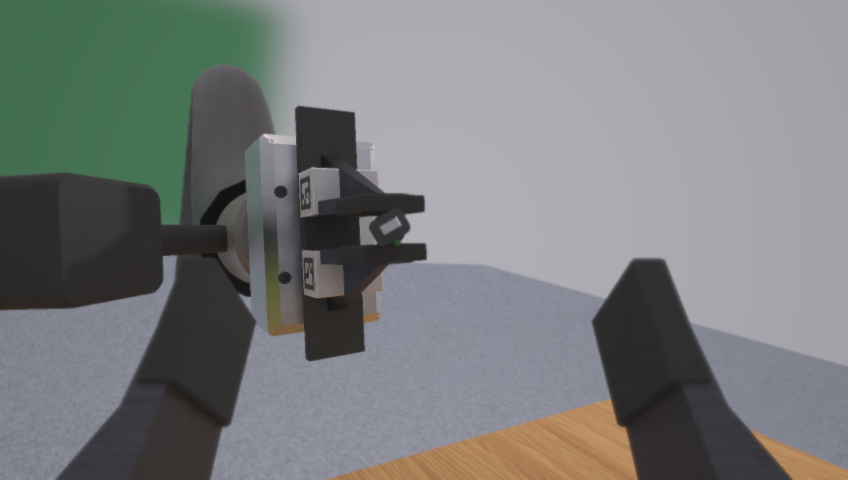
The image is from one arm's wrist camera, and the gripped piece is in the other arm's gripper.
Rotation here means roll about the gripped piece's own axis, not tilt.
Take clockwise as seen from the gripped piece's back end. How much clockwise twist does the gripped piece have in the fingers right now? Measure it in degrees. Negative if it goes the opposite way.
+28
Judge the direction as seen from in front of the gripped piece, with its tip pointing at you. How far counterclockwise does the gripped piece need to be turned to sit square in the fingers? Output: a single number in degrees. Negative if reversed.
-28
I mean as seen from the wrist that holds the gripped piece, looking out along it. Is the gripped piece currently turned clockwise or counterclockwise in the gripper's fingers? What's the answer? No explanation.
clockwise
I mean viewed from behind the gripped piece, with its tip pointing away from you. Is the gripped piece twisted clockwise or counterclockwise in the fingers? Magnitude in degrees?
clockwise, 28 deg
